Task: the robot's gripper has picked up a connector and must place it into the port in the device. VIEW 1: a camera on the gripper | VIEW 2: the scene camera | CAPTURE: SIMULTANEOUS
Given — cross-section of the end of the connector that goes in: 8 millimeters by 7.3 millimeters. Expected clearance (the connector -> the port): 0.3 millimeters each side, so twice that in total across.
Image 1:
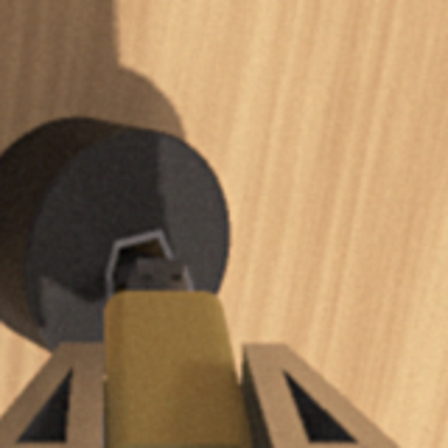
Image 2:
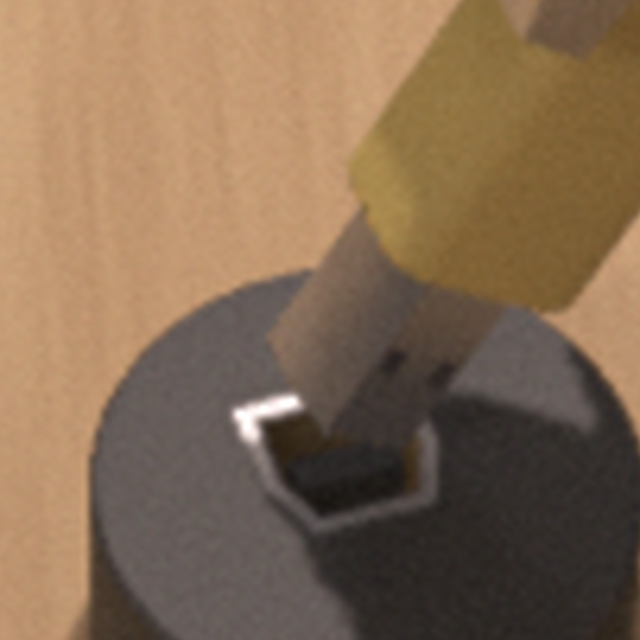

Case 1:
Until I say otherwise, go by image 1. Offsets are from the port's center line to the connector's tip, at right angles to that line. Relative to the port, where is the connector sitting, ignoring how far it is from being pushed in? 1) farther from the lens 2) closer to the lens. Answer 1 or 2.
1
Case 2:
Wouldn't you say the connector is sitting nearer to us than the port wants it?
No
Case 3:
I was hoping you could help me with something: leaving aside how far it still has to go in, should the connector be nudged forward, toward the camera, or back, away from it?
forward
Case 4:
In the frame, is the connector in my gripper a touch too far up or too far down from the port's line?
down
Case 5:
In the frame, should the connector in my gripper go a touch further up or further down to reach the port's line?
up
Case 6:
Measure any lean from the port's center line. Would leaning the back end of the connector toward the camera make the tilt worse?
Yes
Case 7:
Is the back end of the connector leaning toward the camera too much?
Yes
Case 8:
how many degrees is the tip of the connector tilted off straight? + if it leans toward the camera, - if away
-27°
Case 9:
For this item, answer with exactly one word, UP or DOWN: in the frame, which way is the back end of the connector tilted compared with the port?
DOWN
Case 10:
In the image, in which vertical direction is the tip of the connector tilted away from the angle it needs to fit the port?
Up
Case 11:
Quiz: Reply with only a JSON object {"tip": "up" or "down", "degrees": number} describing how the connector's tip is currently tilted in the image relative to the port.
{"tip": "up", "degrees": 22}
